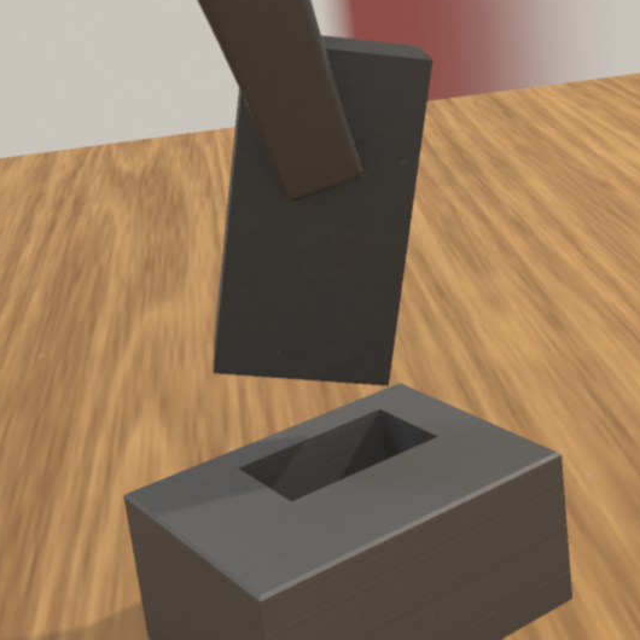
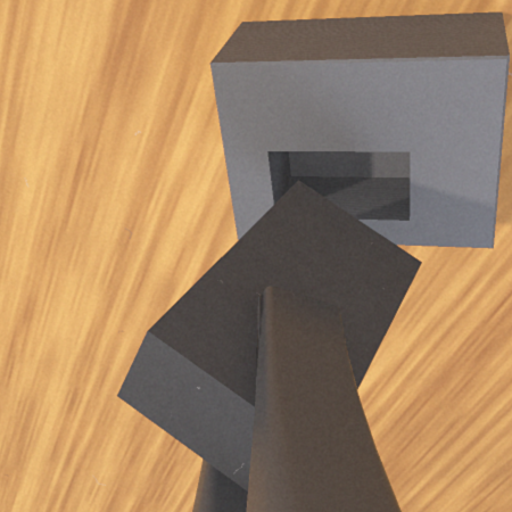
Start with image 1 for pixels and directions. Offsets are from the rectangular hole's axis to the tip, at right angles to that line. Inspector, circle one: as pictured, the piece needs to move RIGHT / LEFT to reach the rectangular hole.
Right

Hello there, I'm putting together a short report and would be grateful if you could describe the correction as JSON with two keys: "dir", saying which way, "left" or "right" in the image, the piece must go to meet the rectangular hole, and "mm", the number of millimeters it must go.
{"dir": "right", "mm": 5.9}

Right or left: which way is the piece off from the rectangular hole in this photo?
It's off to the left.

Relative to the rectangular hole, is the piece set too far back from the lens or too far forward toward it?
Too far back from the lens, 4.1 mm.

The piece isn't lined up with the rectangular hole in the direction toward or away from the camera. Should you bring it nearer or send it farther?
Nearer

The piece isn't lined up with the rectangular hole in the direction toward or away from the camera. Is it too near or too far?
Too far

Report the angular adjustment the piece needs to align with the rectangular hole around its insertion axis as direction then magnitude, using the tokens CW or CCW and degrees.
CCW 30

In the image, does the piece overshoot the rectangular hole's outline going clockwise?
Yes.

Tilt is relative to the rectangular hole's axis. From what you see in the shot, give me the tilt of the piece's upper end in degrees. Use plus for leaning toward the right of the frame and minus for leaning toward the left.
13°

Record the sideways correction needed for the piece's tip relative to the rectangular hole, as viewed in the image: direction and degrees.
Right, 13°

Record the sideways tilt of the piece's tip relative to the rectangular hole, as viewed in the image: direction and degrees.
Left, 13°
